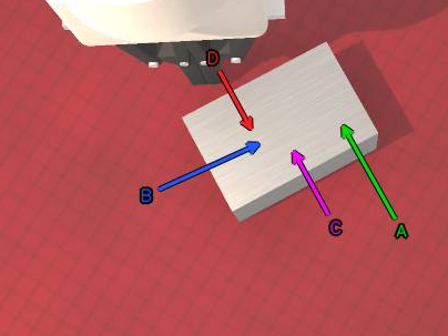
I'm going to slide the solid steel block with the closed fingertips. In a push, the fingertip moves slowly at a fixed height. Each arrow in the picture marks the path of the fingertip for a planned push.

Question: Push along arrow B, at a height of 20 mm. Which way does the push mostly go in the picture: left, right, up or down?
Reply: right

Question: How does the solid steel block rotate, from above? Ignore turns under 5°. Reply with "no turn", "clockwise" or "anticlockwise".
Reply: no turn
